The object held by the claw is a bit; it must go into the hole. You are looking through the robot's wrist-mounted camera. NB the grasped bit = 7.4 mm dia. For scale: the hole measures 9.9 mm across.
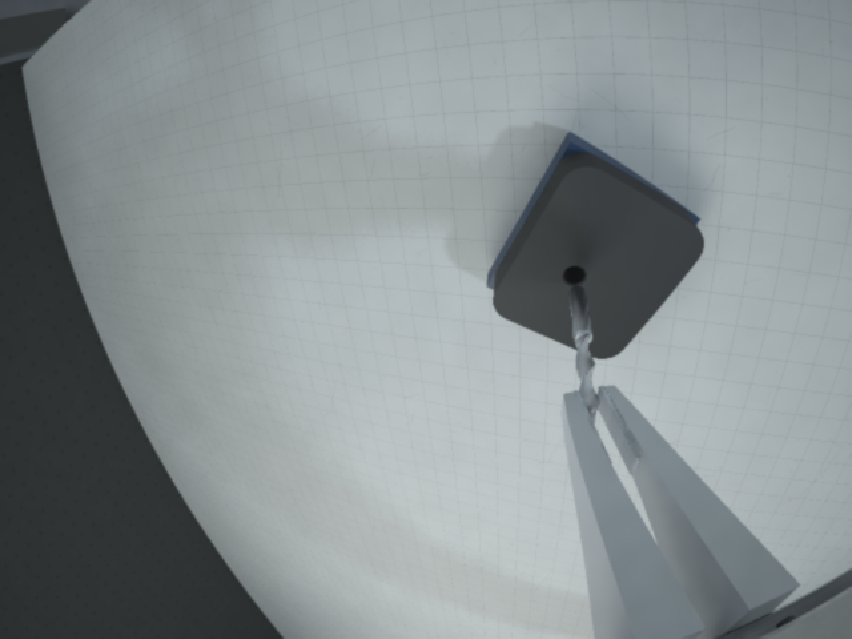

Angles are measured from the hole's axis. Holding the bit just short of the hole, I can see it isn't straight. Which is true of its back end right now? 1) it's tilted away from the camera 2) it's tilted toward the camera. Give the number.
2
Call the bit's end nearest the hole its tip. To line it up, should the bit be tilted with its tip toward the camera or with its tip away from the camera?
Tilt it 3° with its tip toward the camera.
